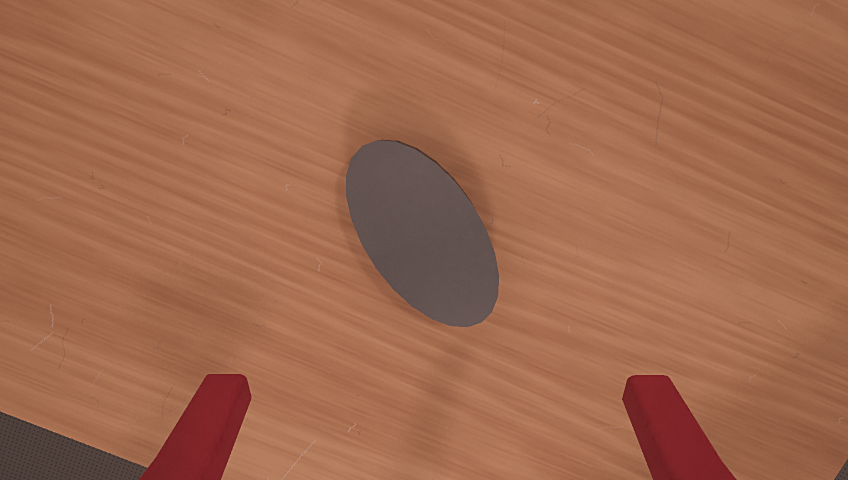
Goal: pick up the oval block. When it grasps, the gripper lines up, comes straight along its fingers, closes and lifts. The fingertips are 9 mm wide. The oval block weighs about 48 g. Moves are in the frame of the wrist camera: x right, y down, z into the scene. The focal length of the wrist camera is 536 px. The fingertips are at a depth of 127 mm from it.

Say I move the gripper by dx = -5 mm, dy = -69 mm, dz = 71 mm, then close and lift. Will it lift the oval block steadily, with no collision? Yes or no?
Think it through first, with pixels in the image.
Open fingertips: [297, 149] and [537, 148]
Their height above the table: 19 mm
Way in: clear.
The fingers overlap it by 1 mm from their tips.
They meet a corner or a slope.
That's too steep for friction to hold.
Answer: No

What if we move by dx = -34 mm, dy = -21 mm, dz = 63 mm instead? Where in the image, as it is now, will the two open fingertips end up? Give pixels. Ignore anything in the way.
[212, 279] and [462, 279]
